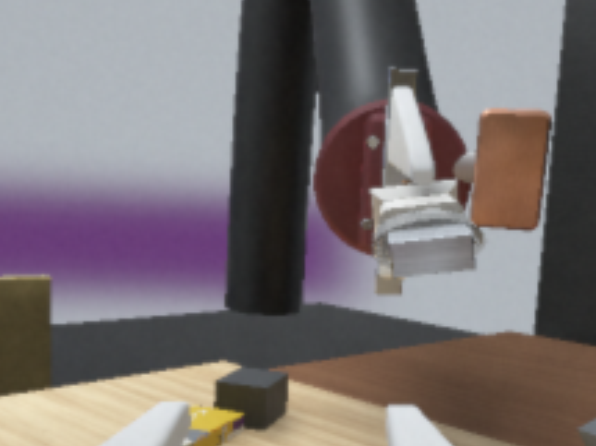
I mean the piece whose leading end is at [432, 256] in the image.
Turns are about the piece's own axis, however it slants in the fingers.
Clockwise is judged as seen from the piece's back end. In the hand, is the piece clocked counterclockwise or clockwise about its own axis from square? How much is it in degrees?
Clockwise, 9.6°
